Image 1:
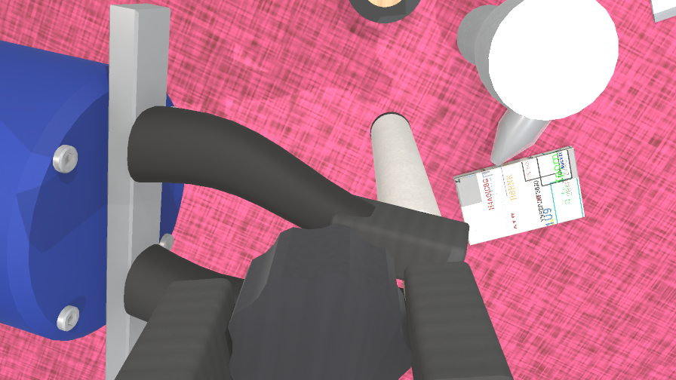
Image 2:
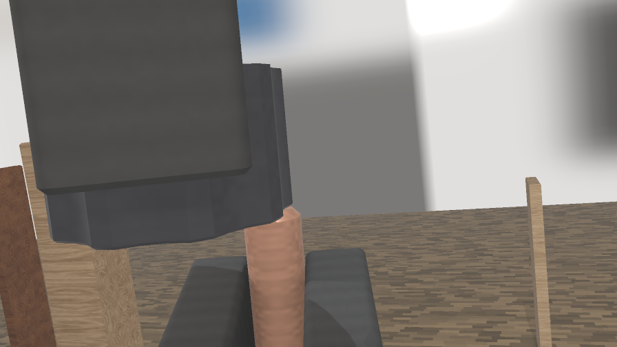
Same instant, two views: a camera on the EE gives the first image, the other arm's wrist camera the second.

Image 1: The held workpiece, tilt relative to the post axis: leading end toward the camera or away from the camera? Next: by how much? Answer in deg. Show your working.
If it were straight, the held workpiece would be seen about 32° from end-on
It's seen about 32° from end-on
Its tail end leans 32 - 32 = 0°
=> 0°
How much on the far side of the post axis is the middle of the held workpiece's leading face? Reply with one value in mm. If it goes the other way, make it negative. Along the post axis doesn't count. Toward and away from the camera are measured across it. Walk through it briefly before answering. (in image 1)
Image 1: leading end at (323, 293), post at (436, 339)
Image 2: leading end at (178, 218), post at (271, 209)
Let g be the gap along the axis, d the offset away from image 1's camera, and s the offset to the right in image 1
s ≈ -18.0 mm
In image 1 it looks -10.1 mm out along the axis: 0.6 g + 0.79 d + 0.12 s = -10.1
In image 2 it looks 0.0 mm out along the axis: 0.98 g + 0.03 d + 0.19 s = 0.0
Solving: g = 3.9 mm, d = -13.0 mm
=> -13.0
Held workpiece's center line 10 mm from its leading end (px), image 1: (320, 330)
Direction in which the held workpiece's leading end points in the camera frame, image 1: [0.03, -0.36, 0.93]
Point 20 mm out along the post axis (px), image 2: (259, 73)
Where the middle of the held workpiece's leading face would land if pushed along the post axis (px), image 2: (182, 251)
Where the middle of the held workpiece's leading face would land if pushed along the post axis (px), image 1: (324, 281)
